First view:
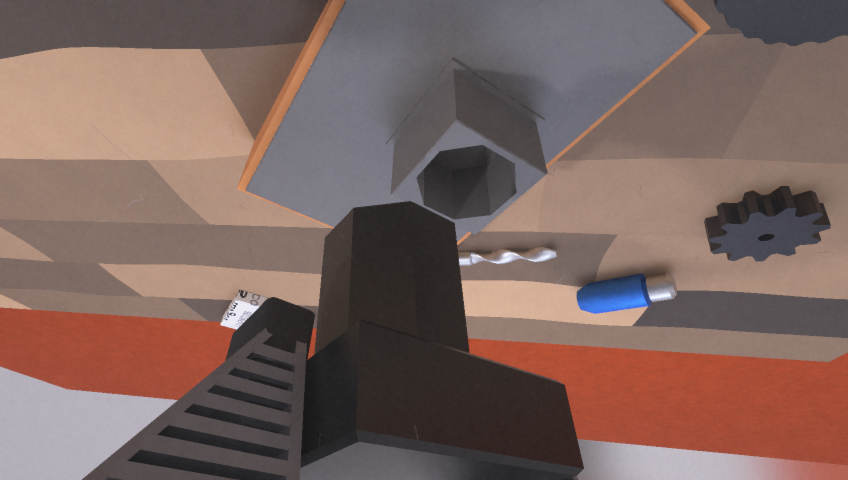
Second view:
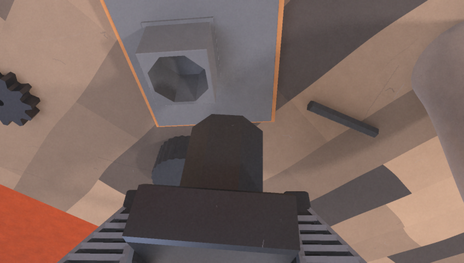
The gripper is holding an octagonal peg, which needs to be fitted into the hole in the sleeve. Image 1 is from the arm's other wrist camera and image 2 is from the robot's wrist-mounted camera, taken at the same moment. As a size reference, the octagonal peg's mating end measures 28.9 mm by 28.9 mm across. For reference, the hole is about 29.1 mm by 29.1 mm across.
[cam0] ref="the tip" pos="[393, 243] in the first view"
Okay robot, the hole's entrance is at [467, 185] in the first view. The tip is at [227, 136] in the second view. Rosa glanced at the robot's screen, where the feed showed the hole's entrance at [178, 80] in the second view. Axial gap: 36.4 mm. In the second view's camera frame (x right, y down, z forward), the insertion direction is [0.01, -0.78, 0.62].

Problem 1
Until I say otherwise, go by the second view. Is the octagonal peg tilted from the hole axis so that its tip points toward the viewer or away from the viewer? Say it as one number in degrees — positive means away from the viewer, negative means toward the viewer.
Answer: -1
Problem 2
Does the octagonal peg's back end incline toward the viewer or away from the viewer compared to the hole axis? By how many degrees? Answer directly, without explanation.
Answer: away, 1°
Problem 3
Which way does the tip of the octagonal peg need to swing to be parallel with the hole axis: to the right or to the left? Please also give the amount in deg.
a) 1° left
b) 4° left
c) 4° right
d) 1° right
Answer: b
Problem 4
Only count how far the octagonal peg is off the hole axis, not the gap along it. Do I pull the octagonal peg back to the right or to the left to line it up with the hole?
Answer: left
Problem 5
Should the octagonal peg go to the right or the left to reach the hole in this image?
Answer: The left
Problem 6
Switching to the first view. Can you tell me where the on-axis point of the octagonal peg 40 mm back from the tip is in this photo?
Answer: [396, 418]
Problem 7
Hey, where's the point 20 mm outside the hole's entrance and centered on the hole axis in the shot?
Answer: [470, 235]
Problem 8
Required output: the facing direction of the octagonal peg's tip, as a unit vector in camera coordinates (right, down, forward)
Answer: [-0.05, -0.81, 0.59]
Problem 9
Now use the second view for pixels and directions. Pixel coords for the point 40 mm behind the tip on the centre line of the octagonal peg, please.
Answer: [217, 230]
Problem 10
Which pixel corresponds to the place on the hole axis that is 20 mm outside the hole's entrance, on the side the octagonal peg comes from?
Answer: [173, 108]
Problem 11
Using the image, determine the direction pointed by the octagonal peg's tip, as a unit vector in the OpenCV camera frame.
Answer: [0.08, -0.79, 0.61]
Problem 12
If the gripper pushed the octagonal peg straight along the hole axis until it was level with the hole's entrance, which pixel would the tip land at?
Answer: [228, 81]
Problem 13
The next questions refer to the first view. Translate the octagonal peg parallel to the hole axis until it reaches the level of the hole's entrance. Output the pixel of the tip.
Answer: [399, 142]
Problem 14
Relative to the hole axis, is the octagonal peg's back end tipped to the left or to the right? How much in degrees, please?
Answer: right, 3°
